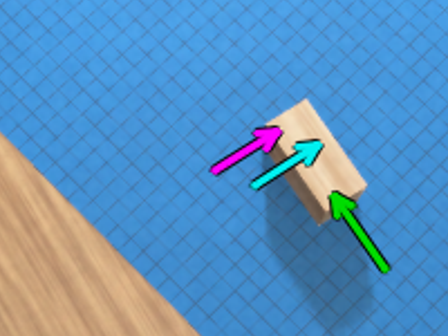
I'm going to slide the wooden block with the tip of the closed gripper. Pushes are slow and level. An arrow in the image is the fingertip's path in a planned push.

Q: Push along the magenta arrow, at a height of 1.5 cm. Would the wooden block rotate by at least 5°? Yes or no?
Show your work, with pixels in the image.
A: The push goes from (214, 170) to (276, 131).
In the image, it goes mostly right.
The center of mass is at (312, 163).
The push's line passes above the center of mass.
Pushing right, above the center of mass, turns it clockwise.
Answer: Yes
